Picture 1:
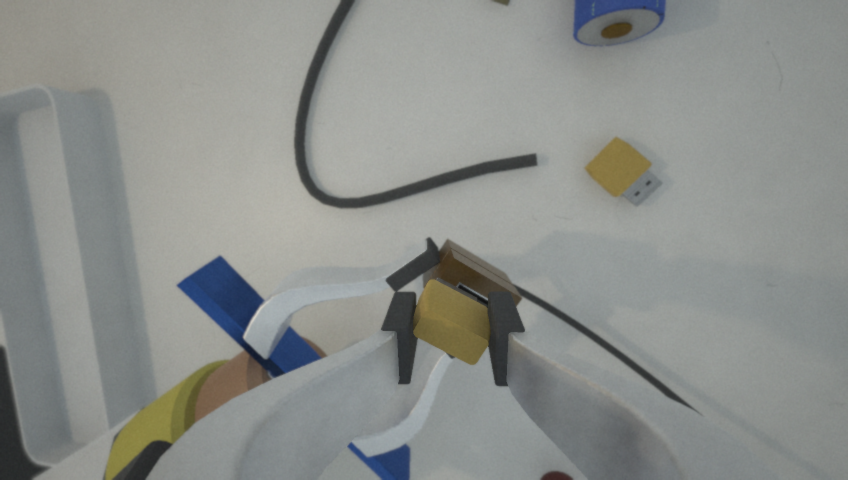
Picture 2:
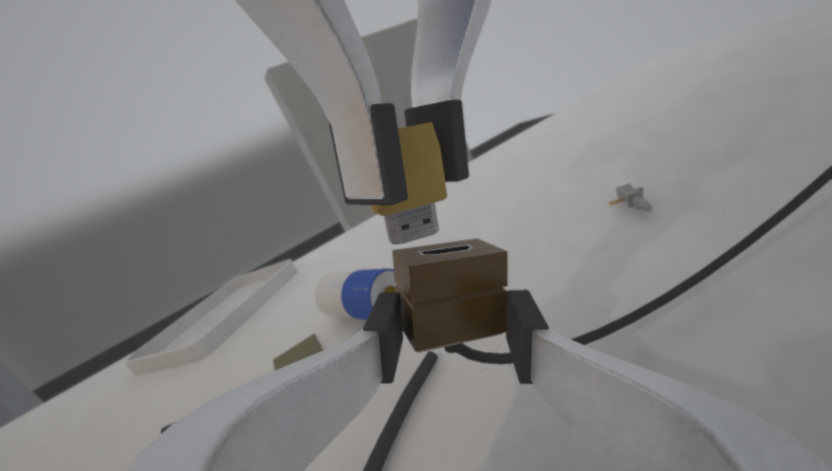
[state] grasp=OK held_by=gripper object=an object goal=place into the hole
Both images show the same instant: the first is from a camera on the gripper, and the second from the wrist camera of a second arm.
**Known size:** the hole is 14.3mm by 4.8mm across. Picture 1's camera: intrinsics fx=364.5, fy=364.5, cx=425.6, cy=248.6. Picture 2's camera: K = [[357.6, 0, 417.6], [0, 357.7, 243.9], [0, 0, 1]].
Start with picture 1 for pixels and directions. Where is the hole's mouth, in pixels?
(473, 300)
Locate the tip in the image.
(453, 292)
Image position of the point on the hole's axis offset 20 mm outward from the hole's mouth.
(484, 330)
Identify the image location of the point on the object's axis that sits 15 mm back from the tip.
(452, 313)
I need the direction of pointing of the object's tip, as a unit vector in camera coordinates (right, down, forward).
[0.10, -0.27, 0.96]
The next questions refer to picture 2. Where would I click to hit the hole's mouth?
(447, 250)
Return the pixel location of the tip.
(415, 237)
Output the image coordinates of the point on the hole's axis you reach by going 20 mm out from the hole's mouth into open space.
(443, 178)
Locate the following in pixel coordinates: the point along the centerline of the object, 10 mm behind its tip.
(409, 201)
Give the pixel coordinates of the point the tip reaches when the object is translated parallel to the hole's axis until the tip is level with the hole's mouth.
(417, 254)
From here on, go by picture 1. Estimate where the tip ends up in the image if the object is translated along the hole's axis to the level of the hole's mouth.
(452, 286)
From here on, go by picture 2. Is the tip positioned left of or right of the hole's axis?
left
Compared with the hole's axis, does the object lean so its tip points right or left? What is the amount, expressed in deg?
6° right
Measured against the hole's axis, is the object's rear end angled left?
yes
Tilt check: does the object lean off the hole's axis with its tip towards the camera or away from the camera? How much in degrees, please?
5° away
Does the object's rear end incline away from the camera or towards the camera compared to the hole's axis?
towards
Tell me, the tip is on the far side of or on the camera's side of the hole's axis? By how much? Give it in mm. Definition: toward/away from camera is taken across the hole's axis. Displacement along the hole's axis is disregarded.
2.4 mm to the camera's side
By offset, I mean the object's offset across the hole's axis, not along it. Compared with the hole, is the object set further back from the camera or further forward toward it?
Further forward
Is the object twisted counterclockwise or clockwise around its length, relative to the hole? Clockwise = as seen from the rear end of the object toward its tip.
counterclockwise
